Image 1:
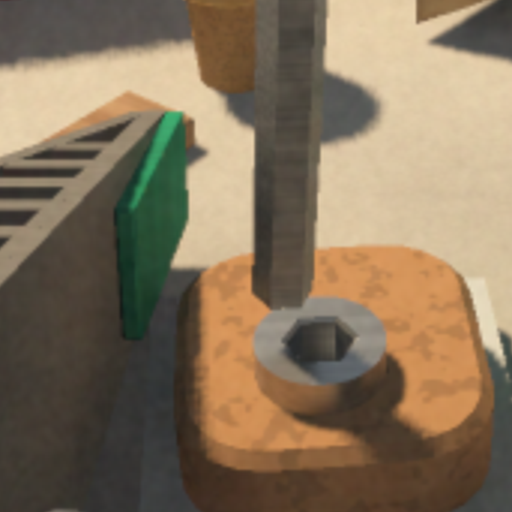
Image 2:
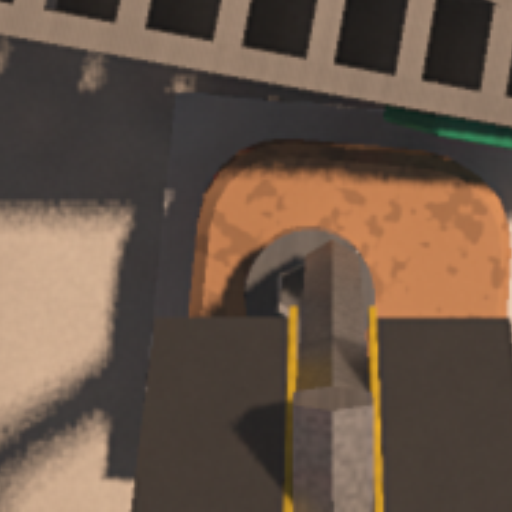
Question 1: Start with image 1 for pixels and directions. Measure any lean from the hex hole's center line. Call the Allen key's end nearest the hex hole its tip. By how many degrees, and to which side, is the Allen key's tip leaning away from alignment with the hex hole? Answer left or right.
4 degrees, left
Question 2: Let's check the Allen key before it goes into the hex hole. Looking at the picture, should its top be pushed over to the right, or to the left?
Left
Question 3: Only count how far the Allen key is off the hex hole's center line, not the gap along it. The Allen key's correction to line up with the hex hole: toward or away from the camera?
Toward
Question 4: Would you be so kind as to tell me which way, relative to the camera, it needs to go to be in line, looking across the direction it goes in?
Toward the camera
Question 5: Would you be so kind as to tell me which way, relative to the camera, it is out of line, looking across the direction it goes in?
Away from the camera
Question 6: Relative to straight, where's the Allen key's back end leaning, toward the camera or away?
It's leaning toward the camera.
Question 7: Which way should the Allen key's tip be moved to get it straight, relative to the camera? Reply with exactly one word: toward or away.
toward
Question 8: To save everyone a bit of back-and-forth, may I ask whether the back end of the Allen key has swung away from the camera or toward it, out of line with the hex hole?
Toward
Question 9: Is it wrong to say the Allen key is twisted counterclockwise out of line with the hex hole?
No
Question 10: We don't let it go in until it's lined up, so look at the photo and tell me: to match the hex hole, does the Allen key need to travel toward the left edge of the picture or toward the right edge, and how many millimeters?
Toward the right edge, 3.7 mm
